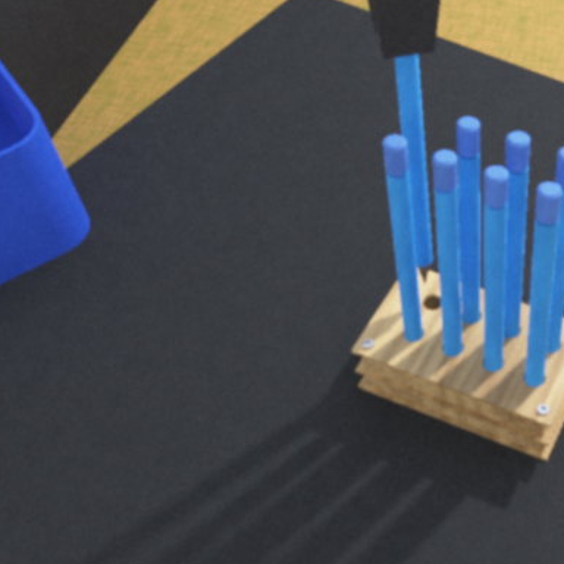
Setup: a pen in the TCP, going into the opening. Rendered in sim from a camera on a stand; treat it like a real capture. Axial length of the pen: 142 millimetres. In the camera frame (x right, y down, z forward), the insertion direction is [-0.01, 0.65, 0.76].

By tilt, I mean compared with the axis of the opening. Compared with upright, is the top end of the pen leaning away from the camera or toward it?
away
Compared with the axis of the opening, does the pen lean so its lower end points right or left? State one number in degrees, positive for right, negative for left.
0
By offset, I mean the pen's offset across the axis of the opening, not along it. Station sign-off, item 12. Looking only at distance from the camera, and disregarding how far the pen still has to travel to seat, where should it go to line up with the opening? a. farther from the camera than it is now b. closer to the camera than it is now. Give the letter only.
b
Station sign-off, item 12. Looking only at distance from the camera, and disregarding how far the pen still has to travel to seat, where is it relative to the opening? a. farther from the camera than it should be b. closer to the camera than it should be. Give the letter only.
a
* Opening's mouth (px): (432, 302)
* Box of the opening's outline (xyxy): [423, 294, 442, 309]
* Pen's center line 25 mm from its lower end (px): (421, 244)
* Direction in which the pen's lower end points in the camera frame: [0.00, 0.68, 0.74]
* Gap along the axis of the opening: 0.0102 m
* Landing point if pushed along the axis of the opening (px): (426, 296)
